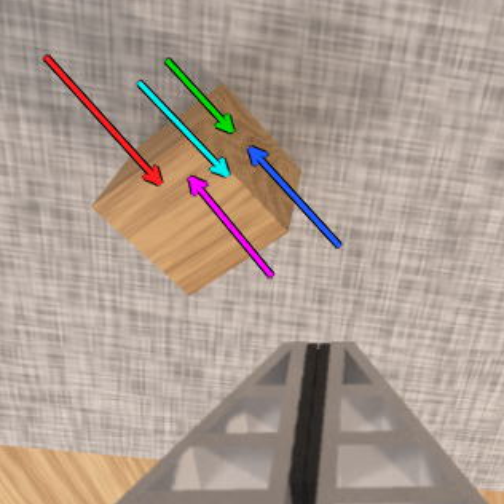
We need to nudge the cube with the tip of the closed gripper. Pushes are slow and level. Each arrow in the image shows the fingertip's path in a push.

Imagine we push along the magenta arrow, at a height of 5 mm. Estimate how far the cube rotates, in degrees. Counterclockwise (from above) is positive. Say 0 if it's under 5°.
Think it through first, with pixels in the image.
The push goes from (270, 274) to (191, 179).
In the image, it goes mostly up.
The center of mass is at (206, 187). Projected to the push's height, it's at (217, 165).
The push's line passes left of the center of mass.
Pushing up, left of the center of mass, turns it clockwise.
Answer: -36
